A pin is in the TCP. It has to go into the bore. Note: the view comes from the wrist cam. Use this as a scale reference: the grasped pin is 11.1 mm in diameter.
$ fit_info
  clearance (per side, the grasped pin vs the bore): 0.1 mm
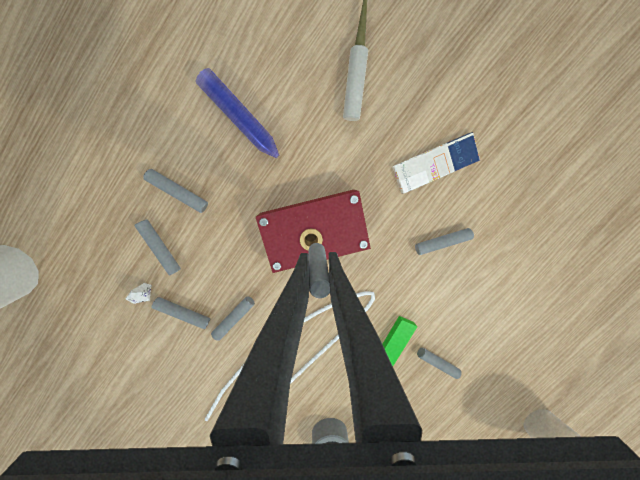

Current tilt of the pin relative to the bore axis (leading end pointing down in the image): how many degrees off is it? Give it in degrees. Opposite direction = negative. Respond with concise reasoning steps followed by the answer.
Leading end at (316, 250)
50 mm back along its center line: (320, 288)
If it were straight, that would be at (321, 278)
The difference has a component of 10.6 px down in the image
At about 1.87 px/mm, that's 10.6 / 1.87 = 5.7 mm
Its back end leans asin(5.7 / 50) = 7° that way, so its leading end points up in the image
Final answer: -7
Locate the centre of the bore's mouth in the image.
(311, 240)
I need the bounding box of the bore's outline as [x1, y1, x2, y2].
[304, 233, 318, 246]
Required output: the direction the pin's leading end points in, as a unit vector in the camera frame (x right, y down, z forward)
[-0.05, -0.35, 0.94]
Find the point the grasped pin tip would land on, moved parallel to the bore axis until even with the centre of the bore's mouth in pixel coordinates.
(314, 237)
